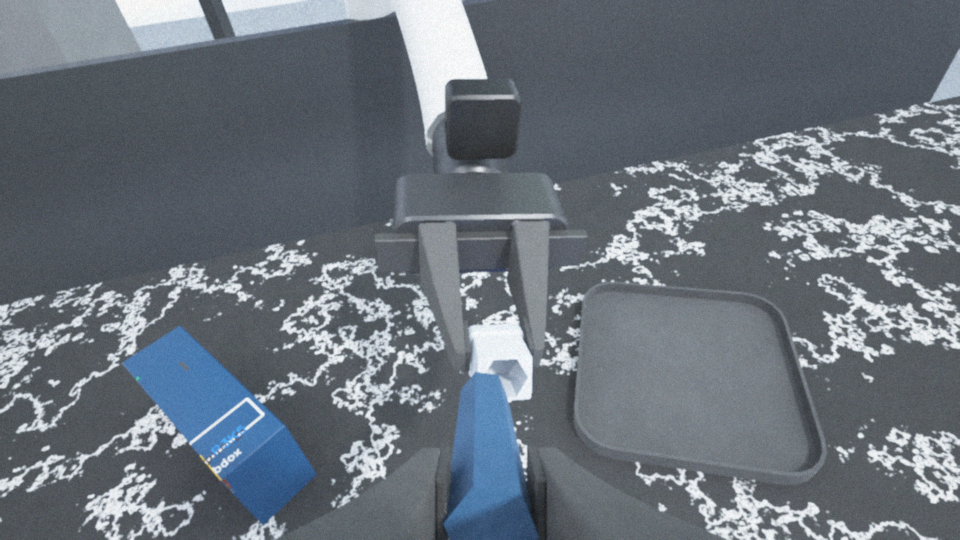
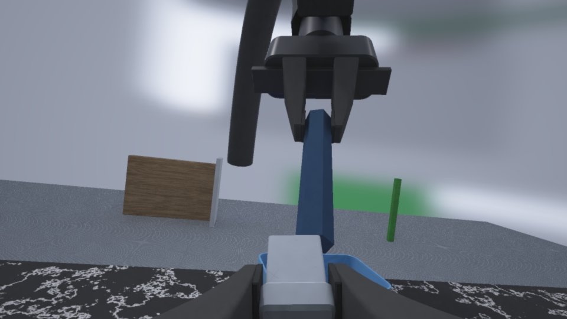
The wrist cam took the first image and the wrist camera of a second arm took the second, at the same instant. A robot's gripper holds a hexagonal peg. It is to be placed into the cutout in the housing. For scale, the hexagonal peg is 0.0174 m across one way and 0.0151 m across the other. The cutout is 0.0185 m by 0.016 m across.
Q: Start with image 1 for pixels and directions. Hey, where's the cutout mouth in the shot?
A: [505, 378]

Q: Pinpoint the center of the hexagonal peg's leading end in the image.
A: [484, 393]

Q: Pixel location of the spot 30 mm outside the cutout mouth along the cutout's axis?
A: [519, 419]

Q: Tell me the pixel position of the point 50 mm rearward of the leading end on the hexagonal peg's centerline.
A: [486, 440]

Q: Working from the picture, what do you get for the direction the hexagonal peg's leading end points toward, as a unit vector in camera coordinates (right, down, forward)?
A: [-0.01, -0.01, 1.00]

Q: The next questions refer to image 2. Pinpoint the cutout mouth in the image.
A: [294, 251]

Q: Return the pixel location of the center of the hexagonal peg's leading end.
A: [314, 244]

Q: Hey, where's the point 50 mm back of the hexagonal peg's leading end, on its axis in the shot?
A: [316, 165]

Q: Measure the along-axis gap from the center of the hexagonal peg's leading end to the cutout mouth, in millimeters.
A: 6.1 mm

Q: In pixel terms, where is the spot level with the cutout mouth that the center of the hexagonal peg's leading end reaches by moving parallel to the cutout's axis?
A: [315, 255]

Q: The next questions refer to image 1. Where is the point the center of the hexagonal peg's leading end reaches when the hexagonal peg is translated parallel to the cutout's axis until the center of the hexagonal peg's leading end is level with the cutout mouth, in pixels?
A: [482, 385]

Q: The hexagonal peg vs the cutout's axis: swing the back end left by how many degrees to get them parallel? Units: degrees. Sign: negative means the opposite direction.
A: -2

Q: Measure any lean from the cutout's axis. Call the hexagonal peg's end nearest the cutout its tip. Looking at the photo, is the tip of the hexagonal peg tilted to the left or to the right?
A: To the right.

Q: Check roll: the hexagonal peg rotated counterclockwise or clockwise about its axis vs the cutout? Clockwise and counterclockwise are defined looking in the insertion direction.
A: clockwise

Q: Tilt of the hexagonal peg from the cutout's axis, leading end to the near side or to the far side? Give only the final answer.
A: far side

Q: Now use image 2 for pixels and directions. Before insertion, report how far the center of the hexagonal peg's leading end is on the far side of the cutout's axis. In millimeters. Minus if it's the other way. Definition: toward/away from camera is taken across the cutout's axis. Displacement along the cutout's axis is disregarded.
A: 3.1

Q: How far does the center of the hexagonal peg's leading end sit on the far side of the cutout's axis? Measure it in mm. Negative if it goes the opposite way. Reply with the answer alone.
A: 3.1

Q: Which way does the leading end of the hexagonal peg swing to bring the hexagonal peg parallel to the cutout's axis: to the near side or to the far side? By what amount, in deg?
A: near side, 13 degrees

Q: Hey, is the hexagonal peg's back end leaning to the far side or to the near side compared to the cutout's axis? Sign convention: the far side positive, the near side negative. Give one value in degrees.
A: -13
